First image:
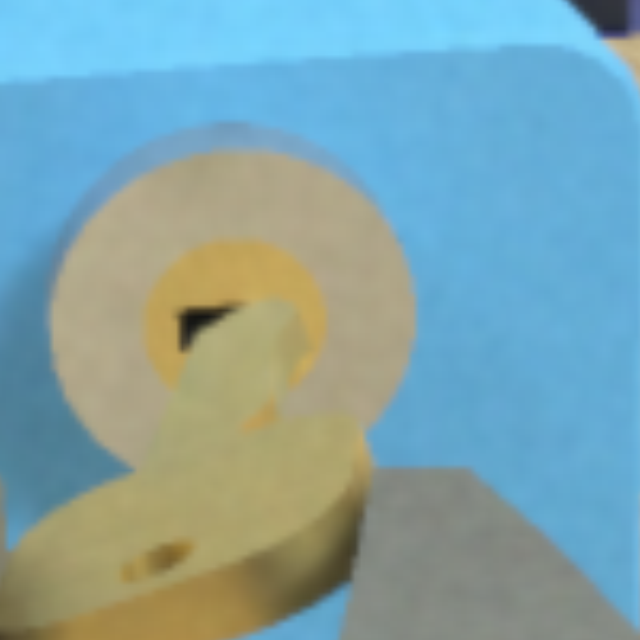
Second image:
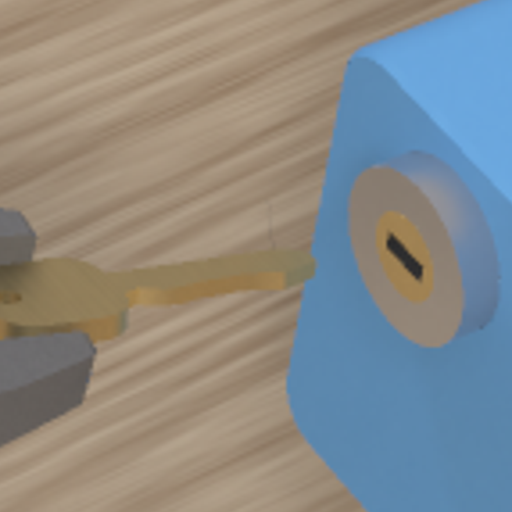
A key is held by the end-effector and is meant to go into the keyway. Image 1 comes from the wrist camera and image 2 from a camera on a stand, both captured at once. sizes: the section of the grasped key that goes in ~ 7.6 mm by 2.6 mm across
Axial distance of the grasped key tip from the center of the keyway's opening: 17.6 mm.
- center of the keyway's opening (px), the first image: (234, 325)
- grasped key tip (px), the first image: (263, 319)
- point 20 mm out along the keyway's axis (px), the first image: (264, 436)
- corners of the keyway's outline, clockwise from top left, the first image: (176, 309), (289, 299), (291, 341), (179, 351)
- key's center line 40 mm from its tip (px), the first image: (186, 548)
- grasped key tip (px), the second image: (312, 264)
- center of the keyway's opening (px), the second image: (404, 257)
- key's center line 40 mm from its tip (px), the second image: (45, 303)
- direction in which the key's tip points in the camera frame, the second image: [0.91, -0.15, 0.39]
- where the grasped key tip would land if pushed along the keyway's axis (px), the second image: (414, 222)
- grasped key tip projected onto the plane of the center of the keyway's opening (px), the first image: (236, 231)
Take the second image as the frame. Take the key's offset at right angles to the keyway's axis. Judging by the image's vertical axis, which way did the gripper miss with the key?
Up
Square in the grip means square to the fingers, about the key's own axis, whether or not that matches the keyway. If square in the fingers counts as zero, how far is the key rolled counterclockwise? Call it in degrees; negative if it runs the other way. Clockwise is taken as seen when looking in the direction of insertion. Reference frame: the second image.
19
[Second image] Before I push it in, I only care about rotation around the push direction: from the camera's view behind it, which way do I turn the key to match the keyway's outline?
Clockwise
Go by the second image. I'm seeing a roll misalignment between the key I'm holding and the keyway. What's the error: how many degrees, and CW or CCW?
19° CCW
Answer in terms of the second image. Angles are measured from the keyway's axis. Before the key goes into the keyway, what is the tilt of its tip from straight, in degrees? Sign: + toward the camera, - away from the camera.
+3°
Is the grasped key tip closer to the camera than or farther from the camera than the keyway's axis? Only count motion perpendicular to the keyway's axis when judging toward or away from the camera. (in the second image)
closer
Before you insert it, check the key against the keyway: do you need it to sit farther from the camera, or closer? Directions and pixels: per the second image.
Farther
